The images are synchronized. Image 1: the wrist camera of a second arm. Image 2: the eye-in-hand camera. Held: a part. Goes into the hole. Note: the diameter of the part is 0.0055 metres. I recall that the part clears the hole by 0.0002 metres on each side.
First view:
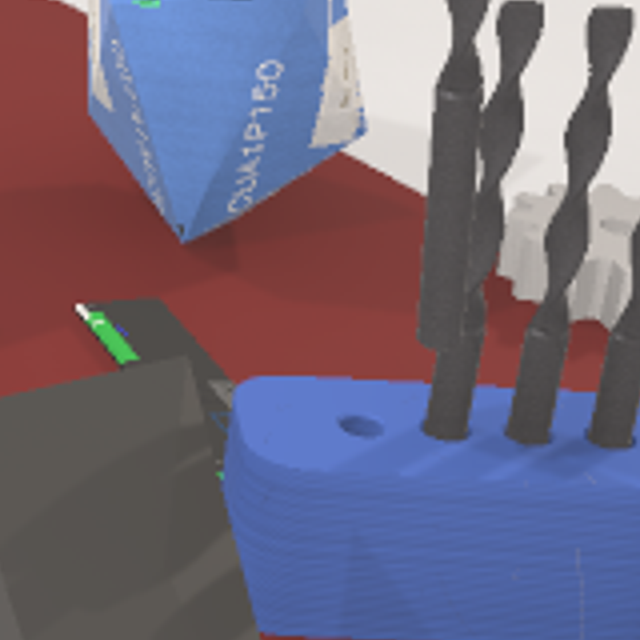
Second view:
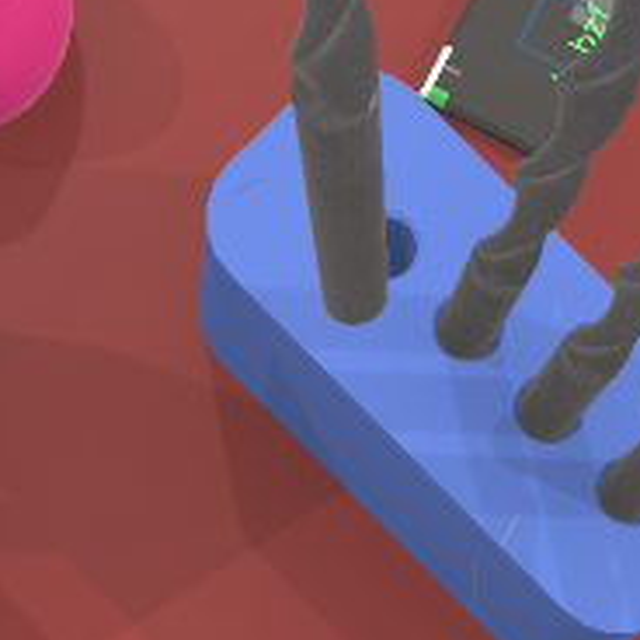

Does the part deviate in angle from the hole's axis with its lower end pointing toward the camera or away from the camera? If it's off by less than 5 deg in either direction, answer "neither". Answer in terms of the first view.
Away

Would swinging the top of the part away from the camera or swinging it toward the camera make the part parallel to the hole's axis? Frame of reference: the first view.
Away

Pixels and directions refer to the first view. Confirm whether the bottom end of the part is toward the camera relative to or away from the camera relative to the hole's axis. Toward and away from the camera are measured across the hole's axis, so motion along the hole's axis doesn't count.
Toward

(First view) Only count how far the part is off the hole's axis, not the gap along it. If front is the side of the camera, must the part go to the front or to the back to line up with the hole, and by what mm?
To the back, 10.3 mm.

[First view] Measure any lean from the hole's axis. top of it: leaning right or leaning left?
left

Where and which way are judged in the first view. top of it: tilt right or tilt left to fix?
right
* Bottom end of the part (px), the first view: [439, 341]
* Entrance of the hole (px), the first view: [362, 424]
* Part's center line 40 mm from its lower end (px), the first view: [463, 41]
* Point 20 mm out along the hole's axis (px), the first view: [385, 284]
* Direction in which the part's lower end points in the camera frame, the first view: [0.02, 0.85, 0.52]
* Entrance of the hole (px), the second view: [387, 245]
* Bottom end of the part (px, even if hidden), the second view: [355, 294]
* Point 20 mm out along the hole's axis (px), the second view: [421, 146]
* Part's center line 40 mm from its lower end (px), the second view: [330, 36]
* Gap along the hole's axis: 18.5 mm
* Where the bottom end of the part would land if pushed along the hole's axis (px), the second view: [331, 368]
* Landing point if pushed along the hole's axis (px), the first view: [415, 473]
